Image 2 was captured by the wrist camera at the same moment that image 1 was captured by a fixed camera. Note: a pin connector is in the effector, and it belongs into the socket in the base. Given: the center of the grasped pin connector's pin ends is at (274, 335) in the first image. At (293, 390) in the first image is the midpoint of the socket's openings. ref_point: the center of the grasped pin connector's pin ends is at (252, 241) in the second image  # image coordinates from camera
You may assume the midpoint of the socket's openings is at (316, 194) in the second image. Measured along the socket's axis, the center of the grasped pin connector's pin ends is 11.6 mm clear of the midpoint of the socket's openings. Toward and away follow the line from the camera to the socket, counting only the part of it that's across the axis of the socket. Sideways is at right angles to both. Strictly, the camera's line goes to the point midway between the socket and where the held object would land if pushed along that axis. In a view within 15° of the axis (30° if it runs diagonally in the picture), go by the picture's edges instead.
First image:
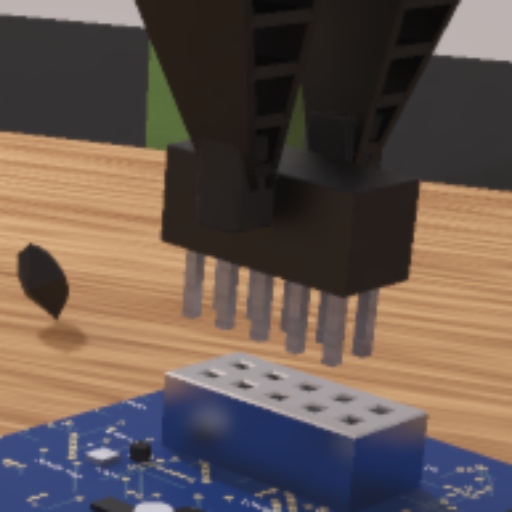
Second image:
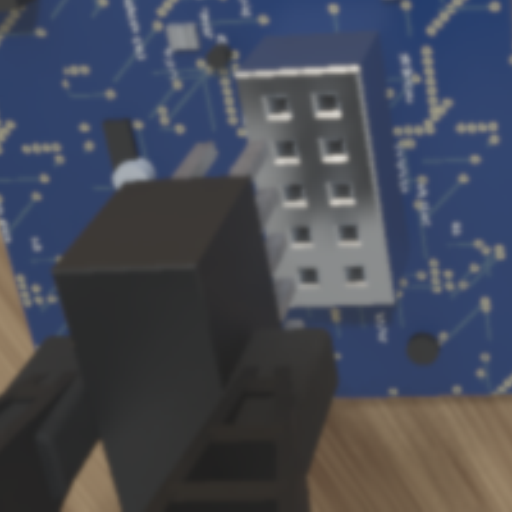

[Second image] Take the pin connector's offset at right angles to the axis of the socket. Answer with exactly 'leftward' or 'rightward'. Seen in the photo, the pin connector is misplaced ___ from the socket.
leftward
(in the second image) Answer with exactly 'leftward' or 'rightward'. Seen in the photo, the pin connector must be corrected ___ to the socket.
rightward
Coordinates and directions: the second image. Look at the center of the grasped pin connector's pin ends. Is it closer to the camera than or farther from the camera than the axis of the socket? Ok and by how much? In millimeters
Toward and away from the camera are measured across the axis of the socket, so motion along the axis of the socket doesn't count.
3.4 mm farther
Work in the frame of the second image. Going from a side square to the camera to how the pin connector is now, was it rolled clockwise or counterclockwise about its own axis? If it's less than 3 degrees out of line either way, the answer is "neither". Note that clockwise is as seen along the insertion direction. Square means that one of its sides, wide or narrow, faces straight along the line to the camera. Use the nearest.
counterclockwise
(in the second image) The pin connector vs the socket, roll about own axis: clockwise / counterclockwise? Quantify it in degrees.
0 degrees
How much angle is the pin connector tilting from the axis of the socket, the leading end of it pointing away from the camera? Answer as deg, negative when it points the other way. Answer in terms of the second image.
-1
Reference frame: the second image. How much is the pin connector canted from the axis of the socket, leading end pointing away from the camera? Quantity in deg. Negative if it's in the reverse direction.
-1
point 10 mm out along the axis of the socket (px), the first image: (297, 337)
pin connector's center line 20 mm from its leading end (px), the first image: (284, 222)
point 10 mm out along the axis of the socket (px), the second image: (297, 232)
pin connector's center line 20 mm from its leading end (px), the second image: (197, 343)
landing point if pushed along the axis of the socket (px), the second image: (278, 195)
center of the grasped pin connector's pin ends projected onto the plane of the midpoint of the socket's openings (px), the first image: (269, 398)
